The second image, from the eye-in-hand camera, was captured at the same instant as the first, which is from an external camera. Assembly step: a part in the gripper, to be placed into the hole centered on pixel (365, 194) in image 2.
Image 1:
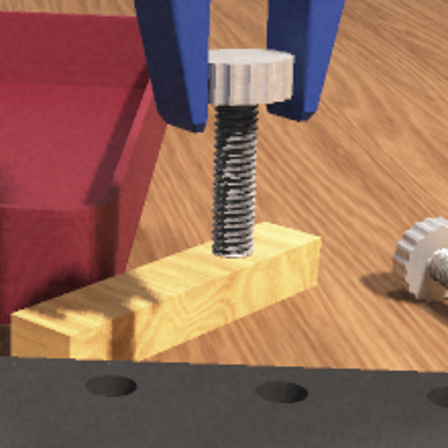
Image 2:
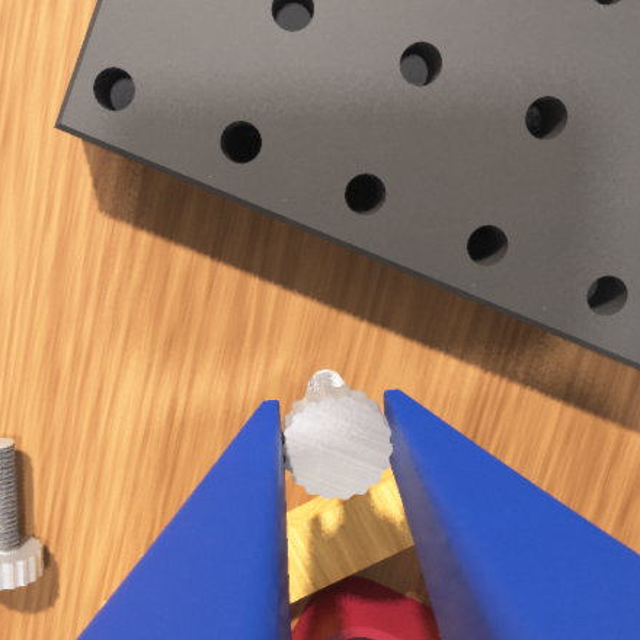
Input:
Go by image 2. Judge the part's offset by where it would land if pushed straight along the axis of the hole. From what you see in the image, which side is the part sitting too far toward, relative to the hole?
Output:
The left
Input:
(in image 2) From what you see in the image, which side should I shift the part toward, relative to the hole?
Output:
The right
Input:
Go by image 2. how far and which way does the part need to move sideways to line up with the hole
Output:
8.0 mm right
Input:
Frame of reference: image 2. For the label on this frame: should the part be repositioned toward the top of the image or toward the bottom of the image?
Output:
Top
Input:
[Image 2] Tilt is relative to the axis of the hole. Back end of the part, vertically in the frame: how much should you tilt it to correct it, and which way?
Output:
4°, up
